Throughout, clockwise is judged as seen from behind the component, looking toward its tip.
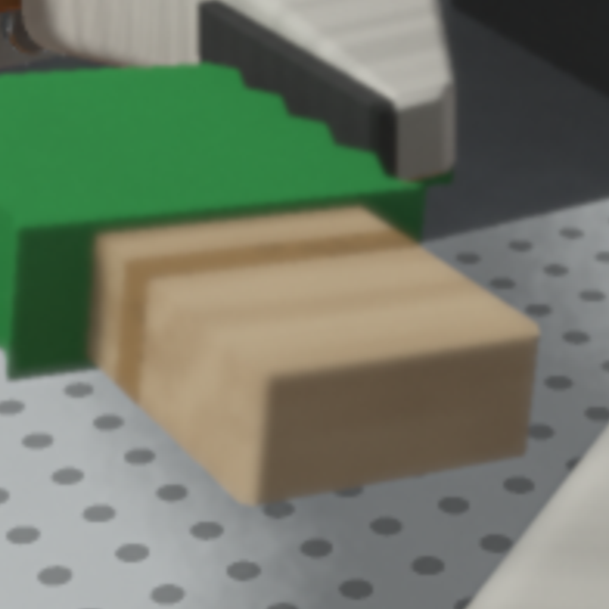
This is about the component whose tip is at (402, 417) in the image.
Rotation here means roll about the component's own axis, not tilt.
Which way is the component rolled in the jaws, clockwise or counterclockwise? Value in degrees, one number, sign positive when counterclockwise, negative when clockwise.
8
